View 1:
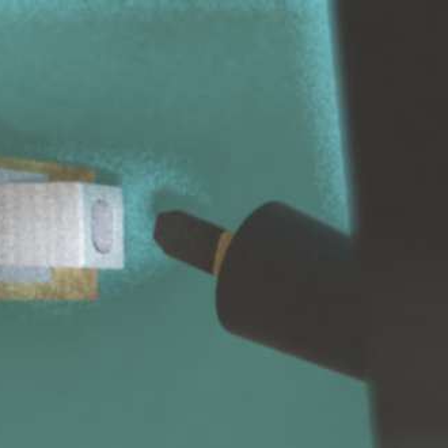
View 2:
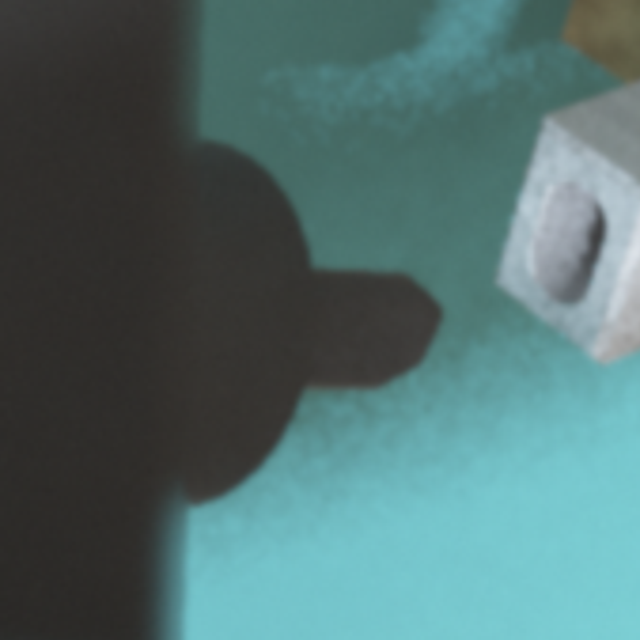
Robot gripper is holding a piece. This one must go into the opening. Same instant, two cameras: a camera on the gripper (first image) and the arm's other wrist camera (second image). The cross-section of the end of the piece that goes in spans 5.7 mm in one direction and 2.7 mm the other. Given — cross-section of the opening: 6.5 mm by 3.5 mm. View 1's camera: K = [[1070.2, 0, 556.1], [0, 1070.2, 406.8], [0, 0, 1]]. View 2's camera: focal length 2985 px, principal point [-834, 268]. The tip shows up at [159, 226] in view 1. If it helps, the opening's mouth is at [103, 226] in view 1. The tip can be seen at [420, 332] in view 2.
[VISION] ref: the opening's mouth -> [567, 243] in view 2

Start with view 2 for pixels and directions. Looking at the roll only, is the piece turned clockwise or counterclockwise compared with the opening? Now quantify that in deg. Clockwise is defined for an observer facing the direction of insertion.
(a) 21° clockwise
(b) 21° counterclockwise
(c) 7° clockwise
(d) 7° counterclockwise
d

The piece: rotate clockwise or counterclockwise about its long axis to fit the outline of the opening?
Clockwise

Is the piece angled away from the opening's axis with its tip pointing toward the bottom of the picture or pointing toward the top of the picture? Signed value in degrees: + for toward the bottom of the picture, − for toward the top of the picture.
17

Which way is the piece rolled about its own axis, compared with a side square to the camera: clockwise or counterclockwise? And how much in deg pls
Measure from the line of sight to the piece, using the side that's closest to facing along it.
Clockwise, 28°

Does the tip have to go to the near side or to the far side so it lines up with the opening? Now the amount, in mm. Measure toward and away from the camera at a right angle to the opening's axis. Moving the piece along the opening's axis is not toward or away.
Far side, 1.2 mm

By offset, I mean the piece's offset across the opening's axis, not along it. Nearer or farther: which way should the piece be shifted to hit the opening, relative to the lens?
Farther

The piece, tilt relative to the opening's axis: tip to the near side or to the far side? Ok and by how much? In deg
Far side, 12°
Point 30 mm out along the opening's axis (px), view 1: [311, 227]
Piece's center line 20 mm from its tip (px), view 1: [305, 288]
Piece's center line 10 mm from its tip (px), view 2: [249, 326]
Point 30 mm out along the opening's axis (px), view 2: [29, 447]
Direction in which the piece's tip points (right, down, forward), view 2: [0.91, 0.03, 0.41]
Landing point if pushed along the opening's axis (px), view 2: [596, 264]
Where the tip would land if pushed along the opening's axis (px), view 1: [92, 226]
